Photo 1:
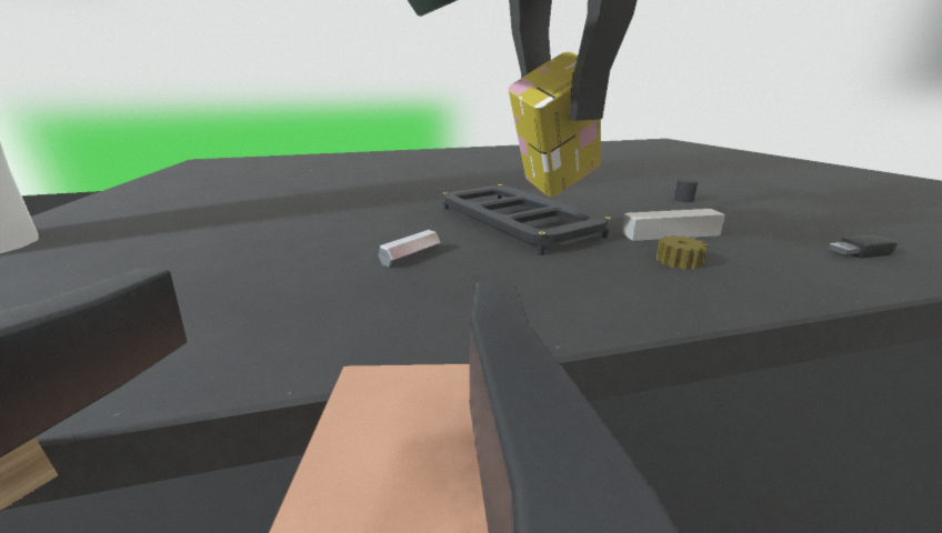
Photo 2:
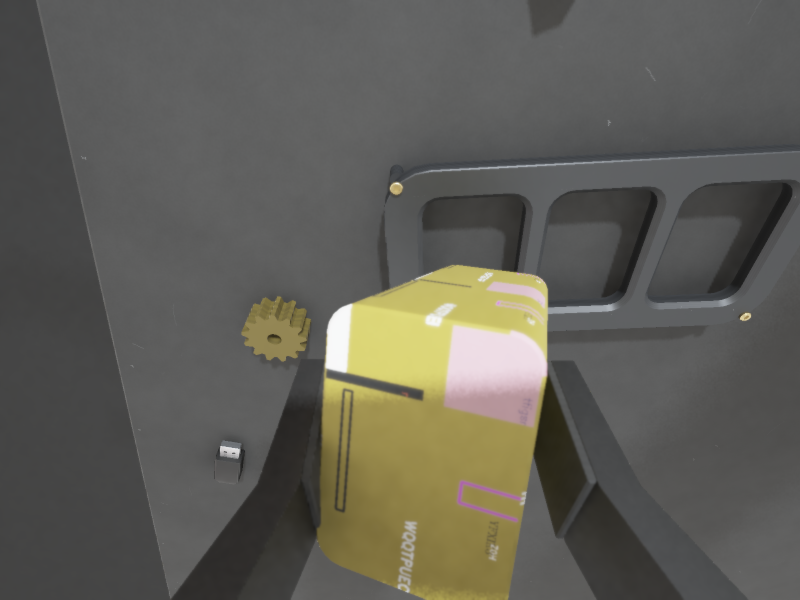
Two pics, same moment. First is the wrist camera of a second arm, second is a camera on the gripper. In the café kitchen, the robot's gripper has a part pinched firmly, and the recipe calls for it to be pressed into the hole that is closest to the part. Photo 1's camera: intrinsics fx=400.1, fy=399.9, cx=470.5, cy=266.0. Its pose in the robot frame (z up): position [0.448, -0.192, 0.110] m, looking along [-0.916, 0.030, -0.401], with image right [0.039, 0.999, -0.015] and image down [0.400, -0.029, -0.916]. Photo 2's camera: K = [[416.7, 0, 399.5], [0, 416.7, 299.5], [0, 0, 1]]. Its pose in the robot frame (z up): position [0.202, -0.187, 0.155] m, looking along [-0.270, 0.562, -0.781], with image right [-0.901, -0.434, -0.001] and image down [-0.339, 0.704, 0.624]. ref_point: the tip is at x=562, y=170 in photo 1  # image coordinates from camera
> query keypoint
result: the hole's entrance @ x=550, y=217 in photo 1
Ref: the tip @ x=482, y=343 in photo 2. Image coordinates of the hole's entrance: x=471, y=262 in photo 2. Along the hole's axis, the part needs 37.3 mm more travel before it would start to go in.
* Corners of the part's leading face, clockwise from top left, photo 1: x=523, y=176, x=572, y=144, x=603, y=163, x=551, y=198
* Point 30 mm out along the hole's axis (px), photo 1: x=553, y=180
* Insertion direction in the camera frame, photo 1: [0.01, 0.92, 0.40]
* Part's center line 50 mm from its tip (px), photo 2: x=451, y=399
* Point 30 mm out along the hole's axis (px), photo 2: x=483, y=311
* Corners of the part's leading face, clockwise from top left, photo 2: x=441, y=264, x=548, y=278, x=524, y=422, x=426, y=399
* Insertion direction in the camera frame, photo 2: [0.00, -0.62, 0.78]
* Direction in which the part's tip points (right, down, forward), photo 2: [0.33, -0.16, 0.93]
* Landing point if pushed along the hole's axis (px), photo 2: x=468, y=279
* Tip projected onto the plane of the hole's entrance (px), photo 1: x=559, y=216
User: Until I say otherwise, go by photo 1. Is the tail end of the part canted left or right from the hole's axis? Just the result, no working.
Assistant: Left
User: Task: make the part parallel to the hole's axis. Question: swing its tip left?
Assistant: Yes
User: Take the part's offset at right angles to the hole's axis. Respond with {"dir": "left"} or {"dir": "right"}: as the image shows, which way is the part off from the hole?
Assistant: {"dir": "right"}
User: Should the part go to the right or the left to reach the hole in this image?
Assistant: The left
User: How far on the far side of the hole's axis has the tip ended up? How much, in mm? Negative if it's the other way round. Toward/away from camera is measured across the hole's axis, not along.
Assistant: 5.2
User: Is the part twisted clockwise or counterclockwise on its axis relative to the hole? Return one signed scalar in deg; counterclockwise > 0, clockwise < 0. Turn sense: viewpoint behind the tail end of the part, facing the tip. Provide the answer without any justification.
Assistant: -3.6
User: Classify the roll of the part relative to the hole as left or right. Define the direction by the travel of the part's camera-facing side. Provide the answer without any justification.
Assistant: Left
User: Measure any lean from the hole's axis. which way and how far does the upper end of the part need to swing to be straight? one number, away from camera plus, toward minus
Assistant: +33.3°
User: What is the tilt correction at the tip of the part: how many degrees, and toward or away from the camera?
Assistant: 33.3° toward the camera
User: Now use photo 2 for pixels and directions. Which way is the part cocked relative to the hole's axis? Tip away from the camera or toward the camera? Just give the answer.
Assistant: Away
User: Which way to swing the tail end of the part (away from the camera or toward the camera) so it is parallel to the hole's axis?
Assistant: Away
